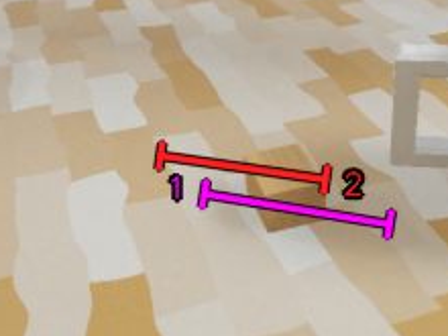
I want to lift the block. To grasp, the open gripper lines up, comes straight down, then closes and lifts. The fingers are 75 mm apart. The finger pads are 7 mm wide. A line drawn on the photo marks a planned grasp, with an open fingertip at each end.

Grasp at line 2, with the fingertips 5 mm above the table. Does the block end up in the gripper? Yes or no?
No
